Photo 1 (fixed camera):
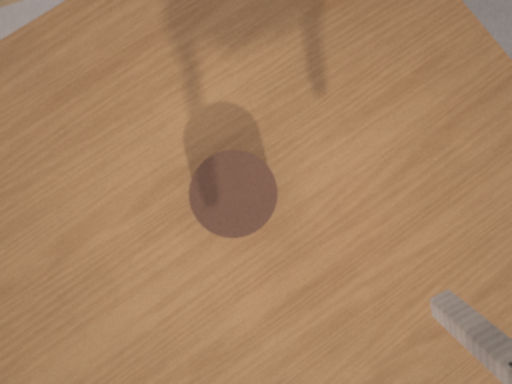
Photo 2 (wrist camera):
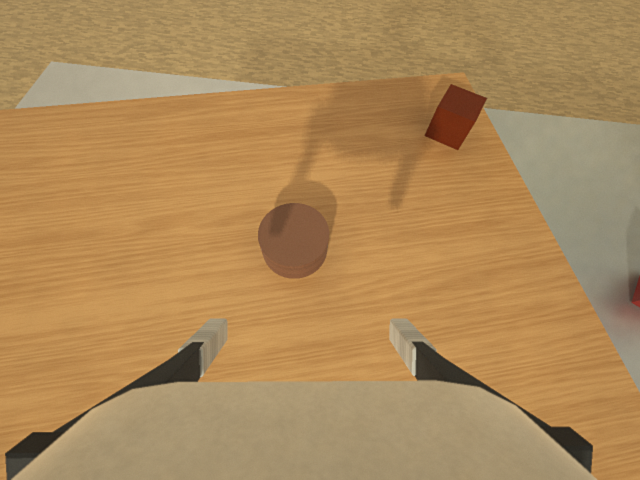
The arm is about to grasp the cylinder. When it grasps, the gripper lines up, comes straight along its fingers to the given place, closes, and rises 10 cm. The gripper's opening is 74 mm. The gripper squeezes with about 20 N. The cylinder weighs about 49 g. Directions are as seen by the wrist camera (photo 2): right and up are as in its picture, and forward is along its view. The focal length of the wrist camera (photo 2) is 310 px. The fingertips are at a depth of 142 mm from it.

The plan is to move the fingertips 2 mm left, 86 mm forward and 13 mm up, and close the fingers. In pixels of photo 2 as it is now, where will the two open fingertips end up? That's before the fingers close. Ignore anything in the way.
(260, 278) and (360, 278)

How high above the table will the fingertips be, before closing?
9 mm

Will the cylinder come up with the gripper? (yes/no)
no
